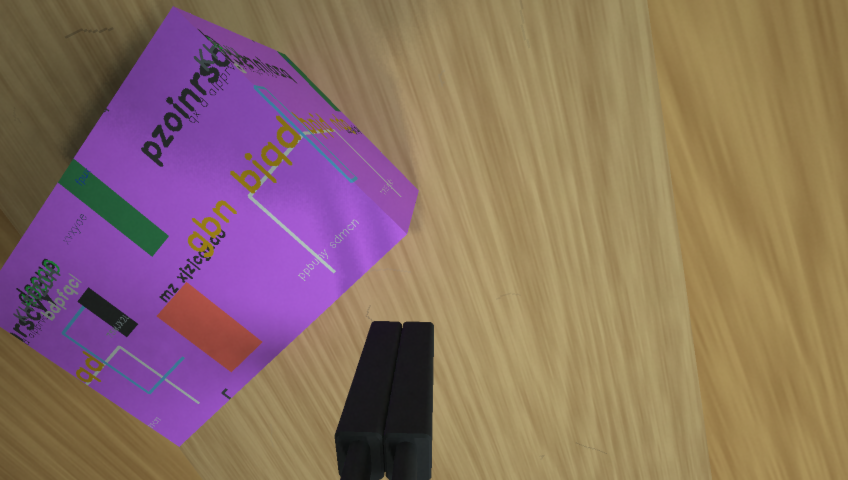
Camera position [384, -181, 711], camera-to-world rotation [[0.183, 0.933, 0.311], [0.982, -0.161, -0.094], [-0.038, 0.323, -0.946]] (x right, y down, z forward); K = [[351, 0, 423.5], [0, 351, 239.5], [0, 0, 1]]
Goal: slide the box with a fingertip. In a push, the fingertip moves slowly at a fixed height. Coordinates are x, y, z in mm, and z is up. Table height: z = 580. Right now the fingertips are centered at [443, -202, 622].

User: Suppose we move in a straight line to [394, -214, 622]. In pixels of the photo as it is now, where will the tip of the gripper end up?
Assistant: [321, 184]

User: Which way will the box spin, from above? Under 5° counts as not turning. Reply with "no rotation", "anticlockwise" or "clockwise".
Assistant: anticlockwise
